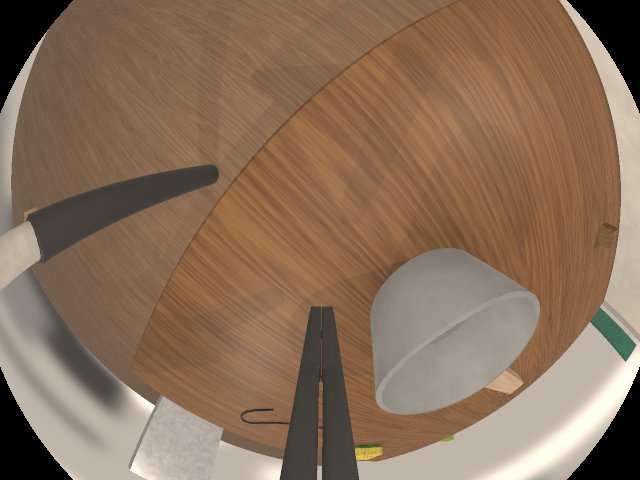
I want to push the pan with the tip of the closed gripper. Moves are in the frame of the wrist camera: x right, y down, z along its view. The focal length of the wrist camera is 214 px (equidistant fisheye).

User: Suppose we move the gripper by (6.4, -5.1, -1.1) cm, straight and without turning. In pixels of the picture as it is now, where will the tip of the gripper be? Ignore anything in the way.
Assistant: (450, 215)

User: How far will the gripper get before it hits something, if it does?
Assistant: All the way

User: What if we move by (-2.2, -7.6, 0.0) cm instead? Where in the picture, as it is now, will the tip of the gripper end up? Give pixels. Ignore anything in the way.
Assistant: (278, 167)

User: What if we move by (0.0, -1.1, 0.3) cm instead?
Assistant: (321, 294)

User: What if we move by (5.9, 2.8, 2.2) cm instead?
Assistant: (408, 338)
